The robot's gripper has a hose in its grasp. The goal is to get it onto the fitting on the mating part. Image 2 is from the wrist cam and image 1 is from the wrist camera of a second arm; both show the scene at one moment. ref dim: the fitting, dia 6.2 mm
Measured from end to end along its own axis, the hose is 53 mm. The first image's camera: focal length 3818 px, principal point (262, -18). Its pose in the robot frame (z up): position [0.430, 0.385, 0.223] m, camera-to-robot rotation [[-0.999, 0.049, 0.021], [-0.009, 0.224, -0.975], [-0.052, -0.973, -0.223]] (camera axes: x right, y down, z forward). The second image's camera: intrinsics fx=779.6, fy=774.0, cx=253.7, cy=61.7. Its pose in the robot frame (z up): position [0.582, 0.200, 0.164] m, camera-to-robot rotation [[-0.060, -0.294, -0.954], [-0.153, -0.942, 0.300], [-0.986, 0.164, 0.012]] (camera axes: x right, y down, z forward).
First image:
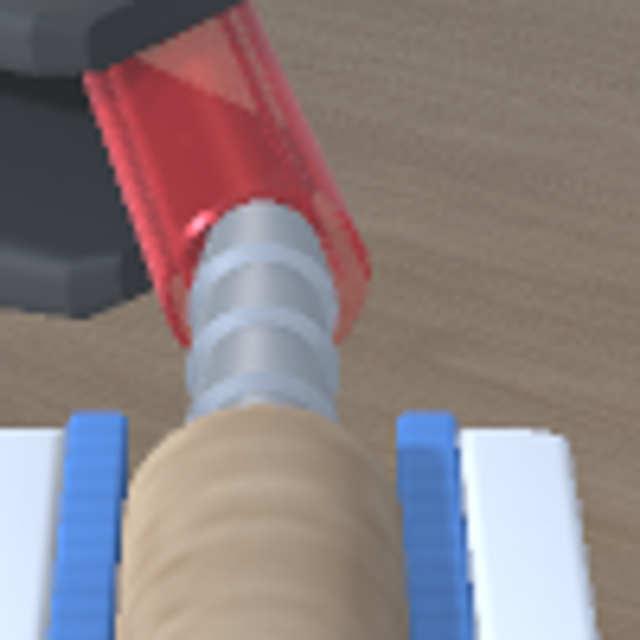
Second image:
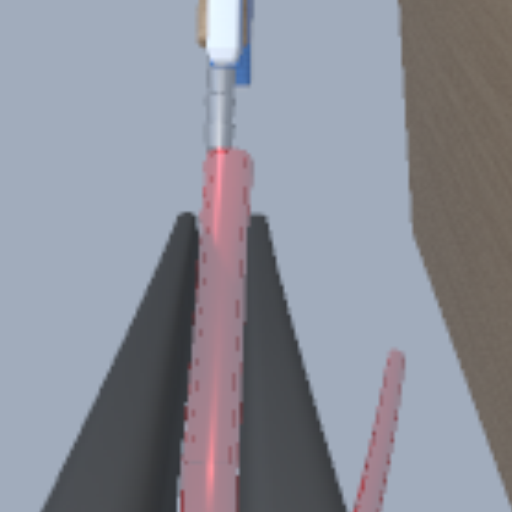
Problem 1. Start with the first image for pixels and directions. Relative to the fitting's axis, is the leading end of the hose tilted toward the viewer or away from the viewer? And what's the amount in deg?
0 degrees

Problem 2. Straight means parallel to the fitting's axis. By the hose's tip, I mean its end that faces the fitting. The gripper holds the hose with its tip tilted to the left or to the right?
The tip is tilted to the right.

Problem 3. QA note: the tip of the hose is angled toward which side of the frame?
Right

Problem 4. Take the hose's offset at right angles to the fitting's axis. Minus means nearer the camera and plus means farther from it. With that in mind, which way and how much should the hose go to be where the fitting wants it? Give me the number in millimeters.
-2.1 mm

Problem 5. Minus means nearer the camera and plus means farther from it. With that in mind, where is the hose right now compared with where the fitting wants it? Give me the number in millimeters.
+2.1 mm

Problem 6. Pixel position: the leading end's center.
(268, 288)

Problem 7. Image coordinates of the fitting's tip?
(262, 253)

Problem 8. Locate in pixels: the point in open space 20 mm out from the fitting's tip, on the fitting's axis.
(262, 59)

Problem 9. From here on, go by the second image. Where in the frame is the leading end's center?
(229, 155)

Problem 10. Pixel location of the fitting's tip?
(218, 150)

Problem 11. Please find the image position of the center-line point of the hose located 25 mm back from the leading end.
(221, 286)

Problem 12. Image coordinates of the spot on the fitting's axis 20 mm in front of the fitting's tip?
(214, 256)

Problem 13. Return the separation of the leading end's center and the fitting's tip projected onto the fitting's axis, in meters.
0.0009

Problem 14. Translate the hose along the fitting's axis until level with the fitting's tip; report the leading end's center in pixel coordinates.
(229, 150)

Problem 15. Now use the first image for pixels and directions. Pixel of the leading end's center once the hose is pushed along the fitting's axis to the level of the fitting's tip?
(268, 297)
